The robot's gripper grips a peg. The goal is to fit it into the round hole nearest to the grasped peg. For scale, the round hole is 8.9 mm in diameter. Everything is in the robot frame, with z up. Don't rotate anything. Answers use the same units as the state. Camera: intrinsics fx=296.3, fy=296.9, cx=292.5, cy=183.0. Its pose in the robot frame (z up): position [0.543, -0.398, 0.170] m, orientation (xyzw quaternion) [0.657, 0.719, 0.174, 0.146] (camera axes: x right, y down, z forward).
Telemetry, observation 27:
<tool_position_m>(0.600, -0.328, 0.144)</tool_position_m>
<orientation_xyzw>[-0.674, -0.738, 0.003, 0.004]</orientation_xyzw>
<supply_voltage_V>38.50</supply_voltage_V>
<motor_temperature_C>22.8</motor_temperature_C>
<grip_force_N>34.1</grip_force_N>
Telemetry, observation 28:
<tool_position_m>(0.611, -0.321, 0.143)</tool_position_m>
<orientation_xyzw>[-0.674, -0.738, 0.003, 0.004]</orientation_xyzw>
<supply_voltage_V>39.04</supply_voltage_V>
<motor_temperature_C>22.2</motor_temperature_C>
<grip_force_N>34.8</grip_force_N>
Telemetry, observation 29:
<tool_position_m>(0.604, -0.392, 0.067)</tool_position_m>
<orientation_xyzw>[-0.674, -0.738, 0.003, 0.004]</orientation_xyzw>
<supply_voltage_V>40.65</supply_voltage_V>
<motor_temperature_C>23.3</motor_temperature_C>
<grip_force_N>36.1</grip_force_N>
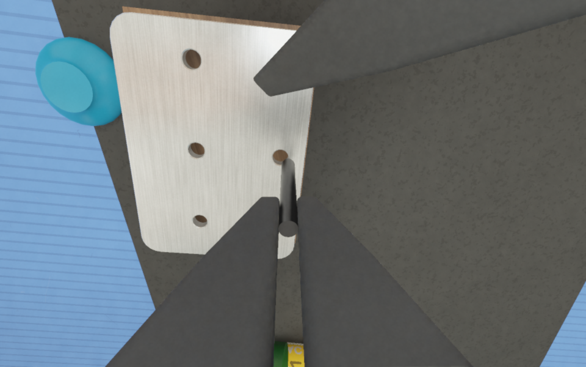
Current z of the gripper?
0.067
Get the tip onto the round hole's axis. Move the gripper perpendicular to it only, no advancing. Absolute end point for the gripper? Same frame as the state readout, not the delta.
(0.604, -0.396, 0.067)
